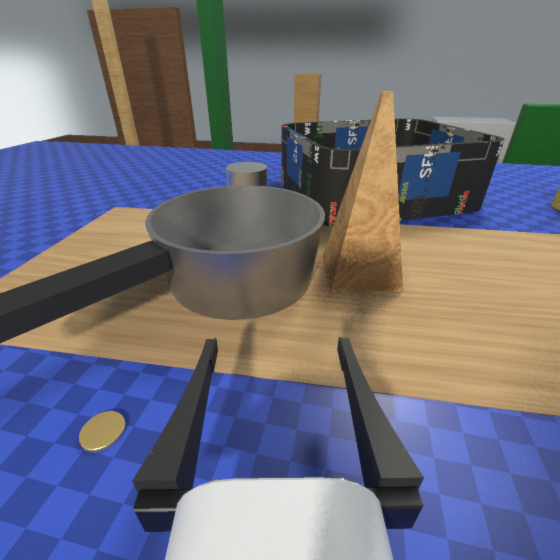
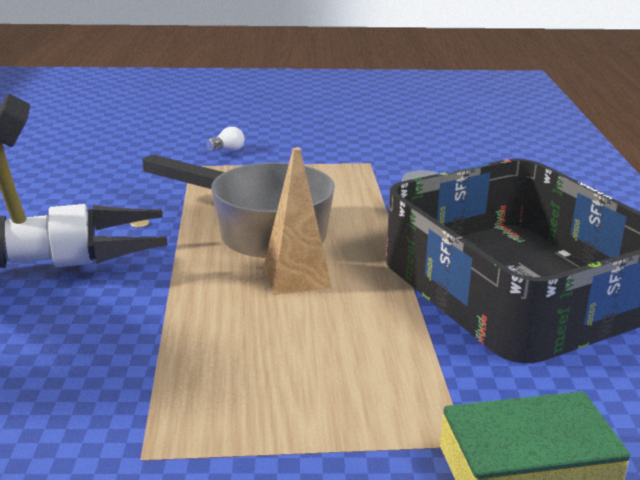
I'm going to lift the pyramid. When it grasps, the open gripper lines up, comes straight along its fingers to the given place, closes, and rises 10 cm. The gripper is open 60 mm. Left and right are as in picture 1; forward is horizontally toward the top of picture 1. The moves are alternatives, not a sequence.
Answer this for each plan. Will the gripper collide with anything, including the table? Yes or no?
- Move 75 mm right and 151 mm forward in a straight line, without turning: Yes
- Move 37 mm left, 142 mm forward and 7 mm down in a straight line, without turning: Yes
